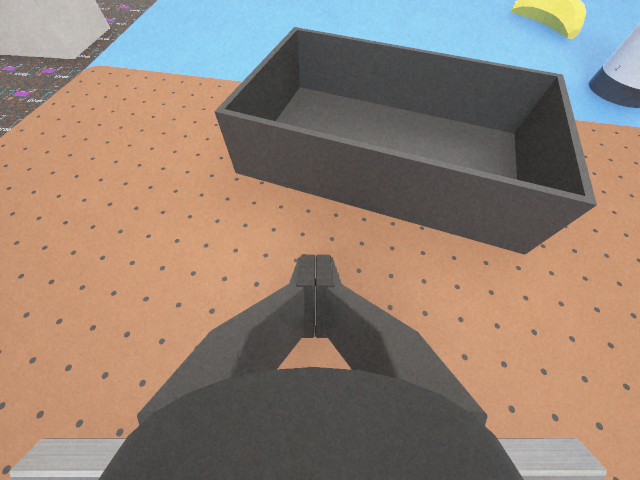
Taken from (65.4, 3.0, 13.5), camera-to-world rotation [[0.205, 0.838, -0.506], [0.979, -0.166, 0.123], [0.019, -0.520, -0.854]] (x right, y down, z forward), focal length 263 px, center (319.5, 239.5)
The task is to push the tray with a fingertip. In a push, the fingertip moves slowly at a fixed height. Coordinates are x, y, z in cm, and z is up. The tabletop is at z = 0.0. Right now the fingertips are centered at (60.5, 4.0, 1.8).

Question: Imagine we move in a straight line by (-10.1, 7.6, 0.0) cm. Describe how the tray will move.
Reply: It slides along with almost no turn.

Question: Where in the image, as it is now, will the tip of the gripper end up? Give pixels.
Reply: (391, 128)

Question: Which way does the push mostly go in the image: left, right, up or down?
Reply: up
